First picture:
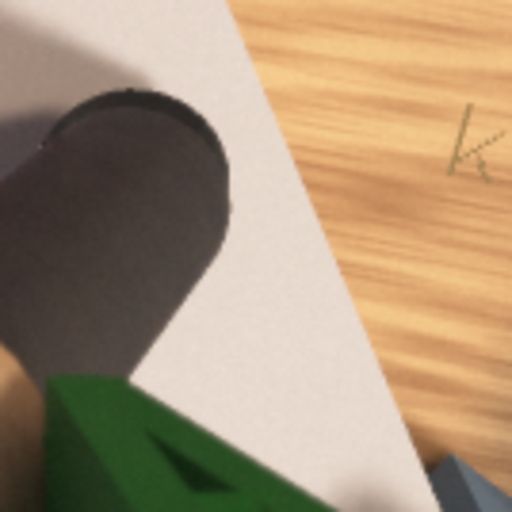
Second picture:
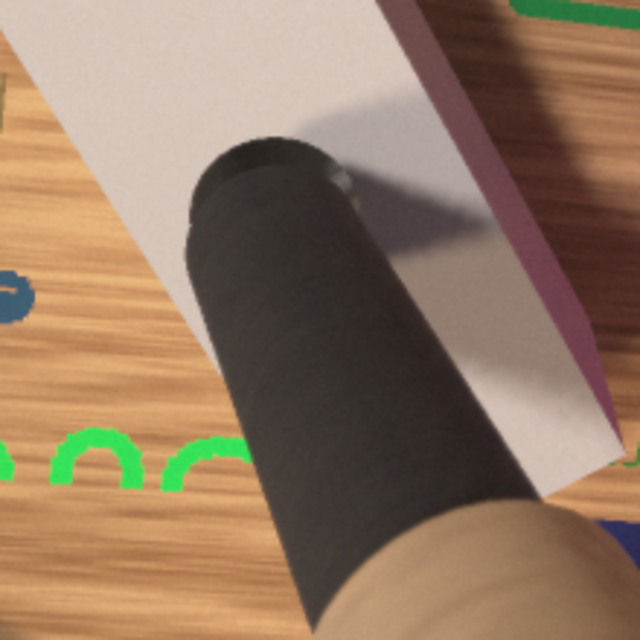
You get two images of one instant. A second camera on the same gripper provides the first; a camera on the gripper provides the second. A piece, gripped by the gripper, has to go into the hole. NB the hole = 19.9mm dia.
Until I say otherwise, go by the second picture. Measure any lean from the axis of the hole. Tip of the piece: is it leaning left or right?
Left.
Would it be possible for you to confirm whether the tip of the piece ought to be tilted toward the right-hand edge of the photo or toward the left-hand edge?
It ought to be tilted toward the right-hand edge.
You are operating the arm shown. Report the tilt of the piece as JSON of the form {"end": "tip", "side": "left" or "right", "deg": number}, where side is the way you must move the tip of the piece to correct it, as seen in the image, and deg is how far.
{"end": "tip", "side": "right", "deg": 14}
